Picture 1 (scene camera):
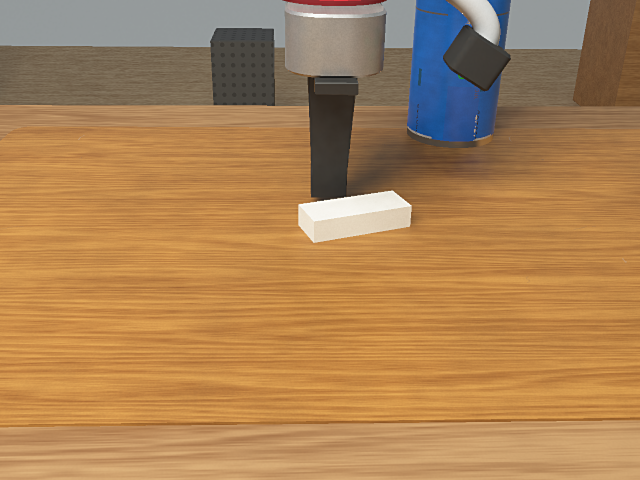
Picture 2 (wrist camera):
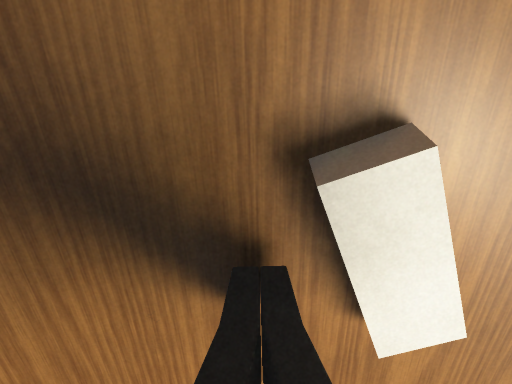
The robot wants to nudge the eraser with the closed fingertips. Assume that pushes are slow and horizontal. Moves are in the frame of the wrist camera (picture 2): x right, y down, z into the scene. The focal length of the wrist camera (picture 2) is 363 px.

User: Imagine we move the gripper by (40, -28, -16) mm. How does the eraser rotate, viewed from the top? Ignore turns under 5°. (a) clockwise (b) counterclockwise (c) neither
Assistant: a

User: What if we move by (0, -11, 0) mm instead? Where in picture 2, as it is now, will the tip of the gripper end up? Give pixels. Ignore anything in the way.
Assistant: (260, 256)
